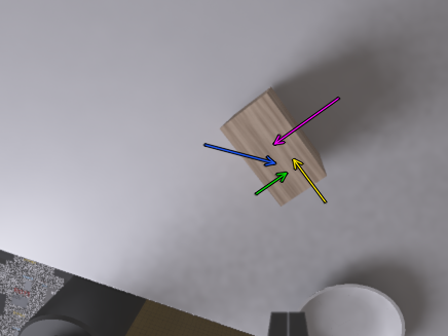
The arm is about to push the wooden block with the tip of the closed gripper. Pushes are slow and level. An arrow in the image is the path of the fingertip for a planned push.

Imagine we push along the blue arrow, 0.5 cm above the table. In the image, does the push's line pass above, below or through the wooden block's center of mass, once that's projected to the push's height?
Below it

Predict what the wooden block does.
It slides, and turns counterclockwise by about 30° (seen from above).
